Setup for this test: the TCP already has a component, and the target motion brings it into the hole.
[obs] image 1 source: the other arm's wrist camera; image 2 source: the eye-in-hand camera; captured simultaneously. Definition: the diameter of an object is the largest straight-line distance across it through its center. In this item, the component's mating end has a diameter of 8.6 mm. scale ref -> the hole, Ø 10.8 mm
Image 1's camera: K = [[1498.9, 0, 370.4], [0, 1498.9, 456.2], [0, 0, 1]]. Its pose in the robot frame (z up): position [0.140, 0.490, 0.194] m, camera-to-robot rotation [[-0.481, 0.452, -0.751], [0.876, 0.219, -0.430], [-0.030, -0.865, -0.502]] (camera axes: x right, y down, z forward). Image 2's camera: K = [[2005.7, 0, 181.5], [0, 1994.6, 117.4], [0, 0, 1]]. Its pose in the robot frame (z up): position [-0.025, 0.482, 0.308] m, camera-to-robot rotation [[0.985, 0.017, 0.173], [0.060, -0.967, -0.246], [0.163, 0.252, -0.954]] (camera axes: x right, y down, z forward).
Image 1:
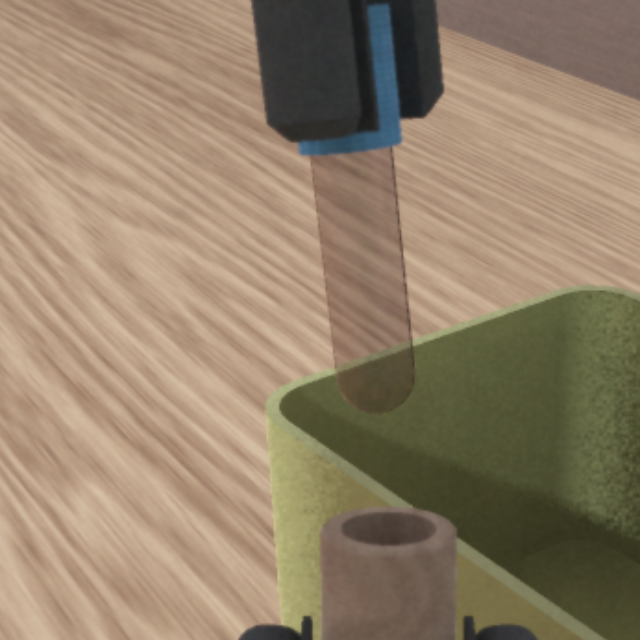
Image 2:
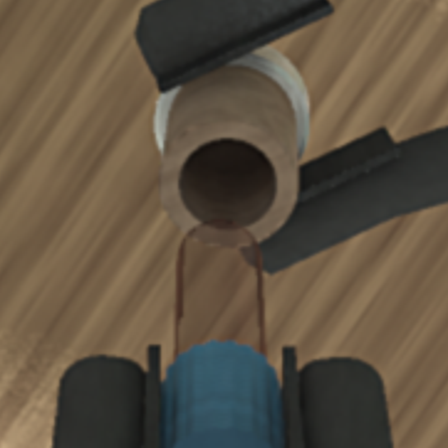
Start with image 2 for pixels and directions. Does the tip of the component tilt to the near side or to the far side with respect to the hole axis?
near side
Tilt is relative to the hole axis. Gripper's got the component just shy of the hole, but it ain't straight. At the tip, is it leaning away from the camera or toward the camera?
Toward
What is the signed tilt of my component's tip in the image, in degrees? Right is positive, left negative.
-2°
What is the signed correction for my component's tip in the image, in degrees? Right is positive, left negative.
2°
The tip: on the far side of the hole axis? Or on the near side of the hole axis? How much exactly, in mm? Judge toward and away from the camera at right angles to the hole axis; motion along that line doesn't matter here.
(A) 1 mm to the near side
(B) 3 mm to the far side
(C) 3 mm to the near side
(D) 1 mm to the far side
D
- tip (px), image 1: (379, 411)
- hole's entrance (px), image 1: (388, 528)
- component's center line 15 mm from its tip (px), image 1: (364, 276)
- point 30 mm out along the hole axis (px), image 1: (389, 260)
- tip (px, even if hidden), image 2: (218, 242)
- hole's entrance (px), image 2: (227, 184)
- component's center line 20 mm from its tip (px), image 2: (220, 342)
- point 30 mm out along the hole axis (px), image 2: (220, 295)
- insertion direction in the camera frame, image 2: [0.05, -0.32, 0.95]
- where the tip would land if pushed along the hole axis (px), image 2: (222, 196)
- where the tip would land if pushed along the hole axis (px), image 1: (379, 524)
